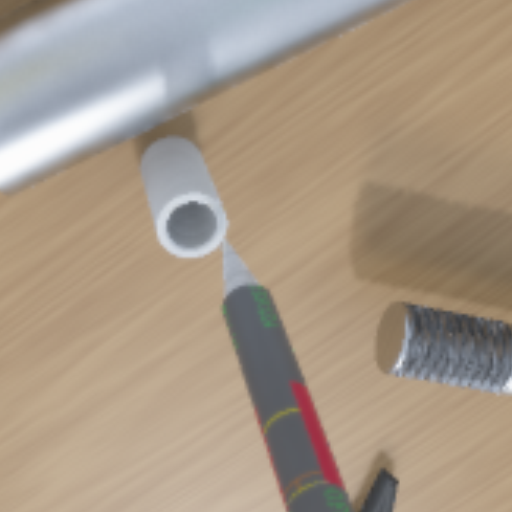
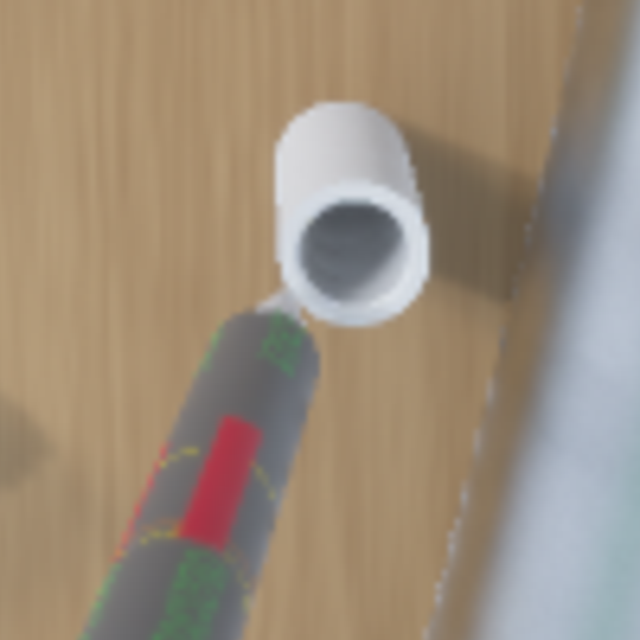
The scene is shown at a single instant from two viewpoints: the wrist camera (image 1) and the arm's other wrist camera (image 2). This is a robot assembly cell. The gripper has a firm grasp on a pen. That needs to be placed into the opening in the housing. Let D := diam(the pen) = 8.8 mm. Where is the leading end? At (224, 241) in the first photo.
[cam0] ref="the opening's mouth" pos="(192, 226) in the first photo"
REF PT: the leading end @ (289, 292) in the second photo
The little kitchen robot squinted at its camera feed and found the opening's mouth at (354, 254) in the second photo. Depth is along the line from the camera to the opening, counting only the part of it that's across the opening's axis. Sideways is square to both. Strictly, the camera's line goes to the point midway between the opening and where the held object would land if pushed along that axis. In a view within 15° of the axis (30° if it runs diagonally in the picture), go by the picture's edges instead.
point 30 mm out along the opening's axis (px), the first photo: (219, 307)
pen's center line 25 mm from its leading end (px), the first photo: (254, 323)
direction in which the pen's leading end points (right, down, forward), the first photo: [-0.06, -0.50, 0.86]
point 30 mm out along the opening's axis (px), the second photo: (372, 378)
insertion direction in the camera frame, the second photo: [0.09, -0.49, 0.86]
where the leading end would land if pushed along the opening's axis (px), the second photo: (288, 287)
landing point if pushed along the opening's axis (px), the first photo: (223, 238)
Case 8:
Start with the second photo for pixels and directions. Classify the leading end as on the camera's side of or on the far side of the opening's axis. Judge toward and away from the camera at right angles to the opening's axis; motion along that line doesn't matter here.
far side
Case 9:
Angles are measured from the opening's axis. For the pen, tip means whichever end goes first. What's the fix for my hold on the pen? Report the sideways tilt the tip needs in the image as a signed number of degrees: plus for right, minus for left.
-6.6°
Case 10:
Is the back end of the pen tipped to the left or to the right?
left
